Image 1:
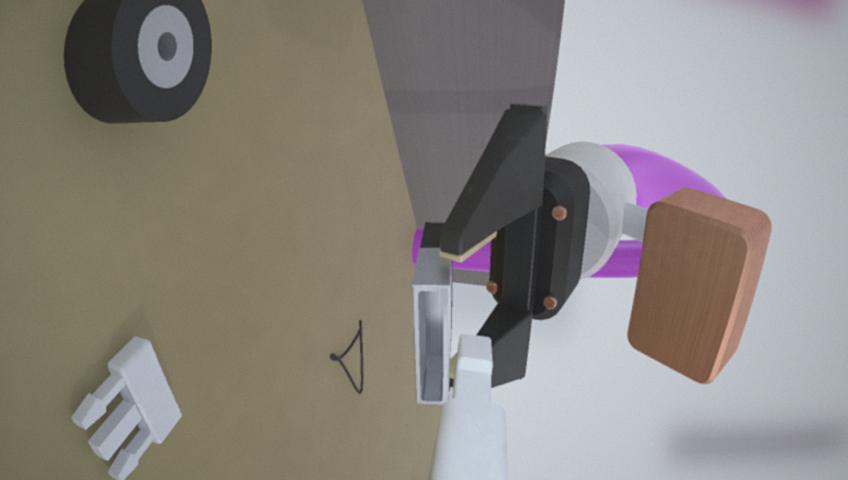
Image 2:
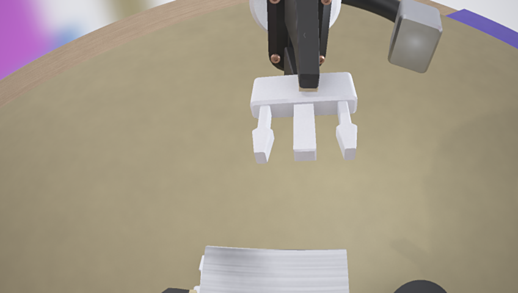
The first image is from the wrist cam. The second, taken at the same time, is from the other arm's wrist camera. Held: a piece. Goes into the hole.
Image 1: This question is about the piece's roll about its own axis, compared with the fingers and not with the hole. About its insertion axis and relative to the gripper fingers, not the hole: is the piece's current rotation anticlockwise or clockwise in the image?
clockwise
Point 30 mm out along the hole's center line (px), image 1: [421, 442]
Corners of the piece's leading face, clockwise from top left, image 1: [460, 333], [491, 337], [463, 455], [437, 451]
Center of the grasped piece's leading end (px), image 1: [462, 401]
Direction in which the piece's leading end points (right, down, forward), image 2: [-0.09, 0.74, -0.66]
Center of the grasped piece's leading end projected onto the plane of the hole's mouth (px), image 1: [463, 324]
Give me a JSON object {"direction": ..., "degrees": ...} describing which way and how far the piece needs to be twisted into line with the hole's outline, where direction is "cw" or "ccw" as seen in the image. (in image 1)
{"direction": "ccw", "degrees": 7}
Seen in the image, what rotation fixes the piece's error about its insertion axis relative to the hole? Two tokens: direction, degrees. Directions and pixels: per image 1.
anticlockwise 7
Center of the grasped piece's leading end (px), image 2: [305, 156]
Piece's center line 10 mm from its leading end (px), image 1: [459, 438]
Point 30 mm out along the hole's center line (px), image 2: [277, 160]
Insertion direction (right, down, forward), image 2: [-0.05, 0.77, -0.63]
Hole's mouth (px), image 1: [431, 350]
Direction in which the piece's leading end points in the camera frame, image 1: [0.12, -0.33, 0.94]
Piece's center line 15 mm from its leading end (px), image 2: [304, 120]
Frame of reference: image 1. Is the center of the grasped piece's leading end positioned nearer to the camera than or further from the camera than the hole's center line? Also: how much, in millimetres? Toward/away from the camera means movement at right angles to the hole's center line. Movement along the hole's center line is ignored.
8.1 mm nearer
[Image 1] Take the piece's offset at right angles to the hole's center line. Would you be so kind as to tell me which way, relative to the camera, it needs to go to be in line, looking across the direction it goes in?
Away from the camera
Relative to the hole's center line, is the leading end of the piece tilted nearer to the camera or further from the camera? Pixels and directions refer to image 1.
Further
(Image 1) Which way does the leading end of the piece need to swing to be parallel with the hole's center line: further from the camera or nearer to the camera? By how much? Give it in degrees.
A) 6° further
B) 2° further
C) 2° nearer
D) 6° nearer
C
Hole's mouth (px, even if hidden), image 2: [275, 253]
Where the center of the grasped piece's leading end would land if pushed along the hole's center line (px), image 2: [308, 244]
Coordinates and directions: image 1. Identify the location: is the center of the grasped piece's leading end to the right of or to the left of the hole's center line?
Right
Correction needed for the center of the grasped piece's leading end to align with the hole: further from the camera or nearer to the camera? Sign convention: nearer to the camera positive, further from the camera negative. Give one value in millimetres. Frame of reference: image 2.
-6.9
